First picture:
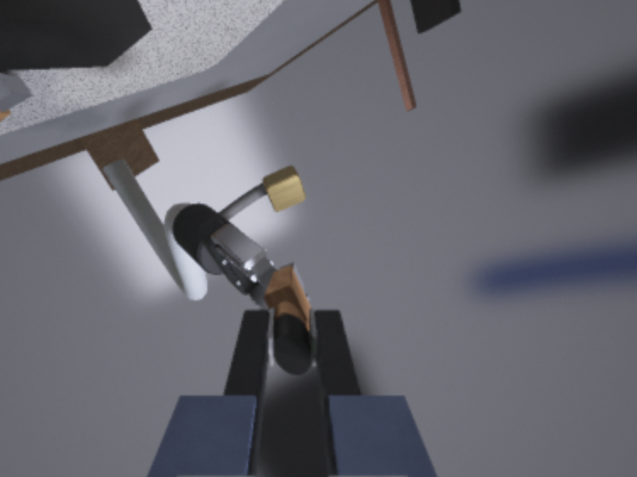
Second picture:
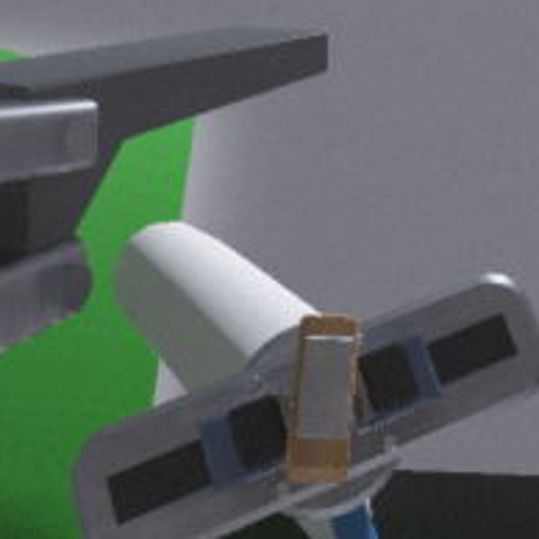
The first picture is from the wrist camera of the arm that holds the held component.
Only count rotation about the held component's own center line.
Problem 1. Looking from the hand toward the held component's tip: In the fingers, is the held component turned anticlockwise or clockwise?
anticlockwise

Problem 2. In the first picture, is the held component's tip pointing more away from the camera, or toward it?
away

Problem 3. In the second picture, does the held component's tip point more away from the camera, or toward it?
toward
